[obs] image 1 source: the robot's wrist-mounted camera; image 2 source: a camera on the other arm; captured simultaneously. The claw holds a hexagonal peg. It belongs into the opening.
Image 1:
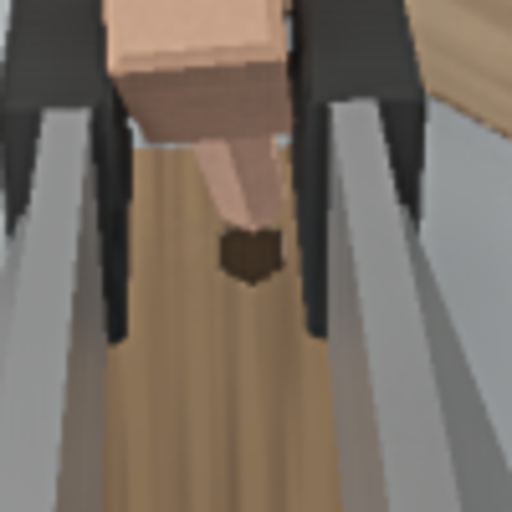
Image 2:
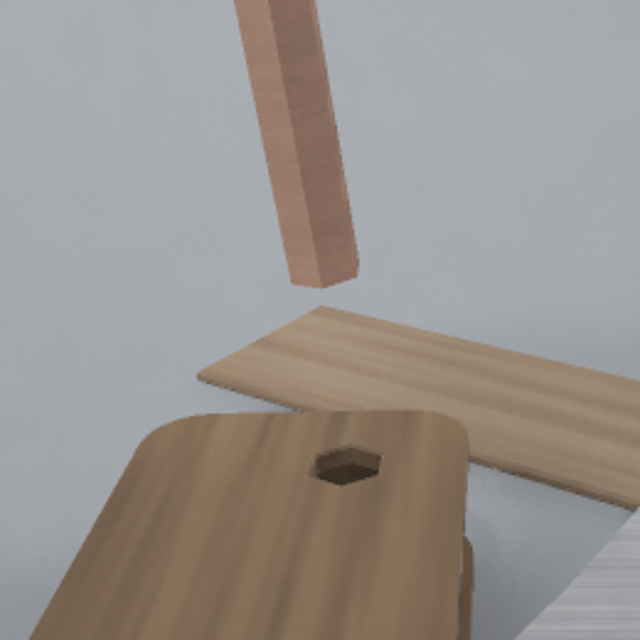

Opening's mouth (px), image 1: [251, 250]
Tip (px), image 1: [251, 195]
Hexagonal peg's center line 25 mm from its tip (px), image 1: [239, 154]
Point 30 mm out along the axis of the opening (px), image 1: [256, 199]
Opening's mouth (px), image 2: [346, 464]
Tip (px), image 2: [325, 273]
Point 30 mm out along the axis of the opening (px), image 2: [322, 229]
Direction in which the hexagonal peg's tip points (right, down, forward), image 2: [0.11, 0.85, 0.51]
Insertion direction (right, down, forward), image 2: [0.04, 0.88, 0.48]
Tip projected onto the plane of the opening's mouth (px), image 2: [344, 456]
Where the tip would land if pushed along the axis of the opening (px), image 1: [247, 237]
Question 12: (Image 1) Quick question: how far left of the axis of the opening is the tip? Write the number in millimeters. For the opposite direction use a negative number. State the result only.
0.5
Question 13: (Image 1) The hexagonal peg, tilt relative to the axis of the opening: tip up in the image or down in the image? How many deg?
3° up
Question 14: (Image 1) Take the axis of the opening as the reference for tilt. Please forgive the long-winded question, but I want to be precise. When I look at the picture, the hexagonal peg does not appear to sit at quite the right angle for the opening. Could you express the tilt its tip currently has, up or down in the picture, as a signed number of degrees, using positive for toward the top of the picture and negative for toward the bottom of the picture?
+3°
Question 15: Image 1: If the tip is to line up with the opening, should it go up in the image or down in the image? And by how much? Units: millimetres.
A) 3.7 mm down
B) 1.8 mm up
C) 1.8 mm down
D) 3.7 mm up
C
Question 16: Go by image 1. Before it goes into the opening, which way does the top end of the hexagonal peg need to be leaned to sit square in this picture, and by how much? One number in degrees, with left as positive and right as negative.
-4°
